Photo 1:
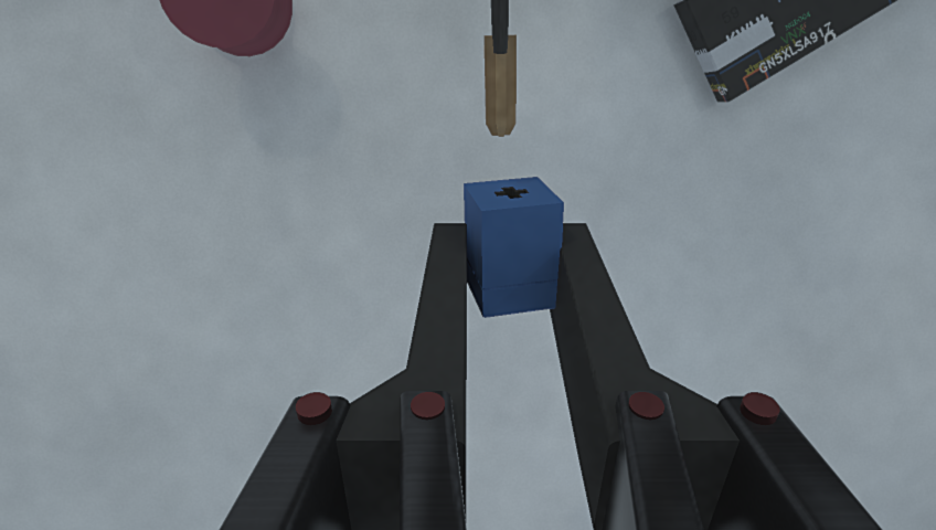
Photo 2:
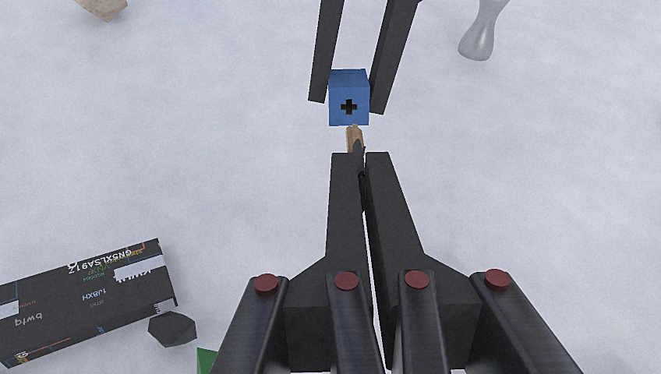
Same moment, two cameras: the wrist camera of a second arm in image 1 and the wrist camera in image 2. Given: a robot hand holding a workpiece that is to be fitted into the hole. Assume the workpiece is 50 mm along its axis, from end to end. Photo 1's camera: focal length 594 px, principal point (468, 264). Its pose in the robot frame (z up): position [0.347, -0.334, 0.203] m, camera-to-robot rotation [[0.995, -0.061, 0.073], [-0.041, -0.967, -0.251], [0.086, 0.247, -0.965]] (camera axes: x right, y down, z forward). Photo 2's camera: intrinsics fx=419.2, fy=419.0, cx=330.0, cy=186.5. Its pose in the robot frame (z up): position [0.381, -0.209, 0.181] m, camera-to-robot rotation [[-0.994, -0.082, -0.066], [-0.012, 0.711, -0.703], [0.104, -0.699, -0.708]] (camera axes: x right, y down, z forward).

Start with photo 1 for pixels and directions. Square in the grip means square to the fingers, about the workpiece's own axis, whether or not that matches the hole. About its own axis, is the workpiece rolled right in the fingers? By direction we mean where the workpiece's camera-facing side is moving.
no
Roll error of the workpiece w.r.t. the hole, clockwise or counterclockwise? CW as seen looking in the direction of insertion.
clockwise
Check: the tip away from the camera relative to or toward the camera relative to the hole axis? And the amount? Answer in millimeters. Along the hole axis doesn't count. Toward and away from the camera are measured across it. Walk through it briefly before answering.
Photo 1: tip at (500, 135), hole at (511, 192)
Photo 2: tip at (353, 128), hole at (349, 107)
Let g be the gap along the axis, d the offset away from photo 1's camera, and s the offset to the right in photo 1
s ≈ -2.2 mm
In photo 1 it looks 11.4 mm out along the axis: 0.94 g + 0.34 d = 11.4
In photo 2 it looks 8.1 mm out along the axis: 0.38 g + 0.85 d - 0.36 s = 8.1
Solving: g = 10.8 mm, d = 3.8 mm
So: 3.8 mm away
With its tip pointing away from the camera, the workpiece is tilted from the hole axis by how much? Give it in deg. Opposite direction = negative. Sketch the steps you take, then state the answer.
If it were straight, the workpiece would be seen about 75° from end-on
It's seen about 78° from end-on
Its tail end leans 78 - 75 = 3° away from the camera, so its tip points toward the camera
So: -3
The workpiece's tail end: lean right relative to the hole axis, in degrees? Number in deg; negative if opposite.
-1
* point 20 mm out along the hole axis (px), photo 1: (512, 91)
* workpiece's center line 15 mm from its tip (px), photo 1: (500, 55)
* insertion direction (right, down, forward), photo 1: [0.02, 0.89, 0.45]
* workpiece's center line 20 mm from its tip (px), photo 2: (356, 154)
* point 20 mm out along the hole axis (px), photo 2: (351, 128)
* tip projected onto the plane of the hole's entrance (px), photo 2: (351, 116)
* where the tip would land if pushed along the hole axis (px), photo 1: (500, 186)
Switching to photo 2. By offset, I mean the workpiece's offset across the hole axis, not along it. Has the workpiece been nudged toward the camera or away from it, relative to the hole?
Away from it
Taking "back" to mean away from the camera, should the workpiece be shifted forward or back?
forward
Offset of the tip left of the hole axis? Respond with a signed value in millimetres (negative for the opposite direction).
-0.6
